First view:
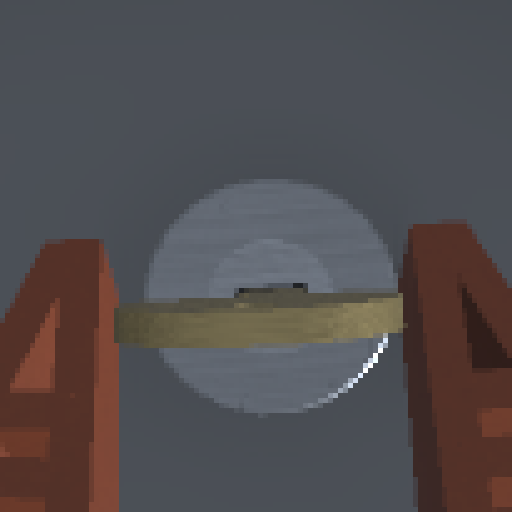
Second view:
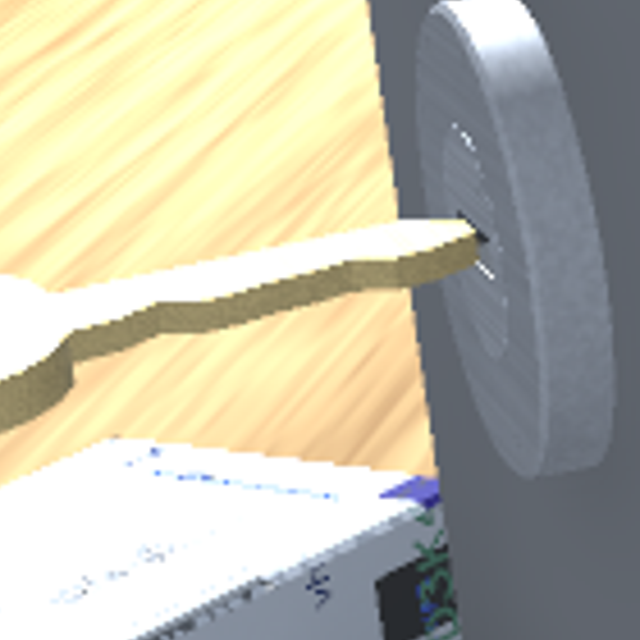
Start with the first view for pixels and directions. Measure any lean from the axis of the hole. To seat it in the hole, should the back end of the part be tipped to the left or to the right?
right
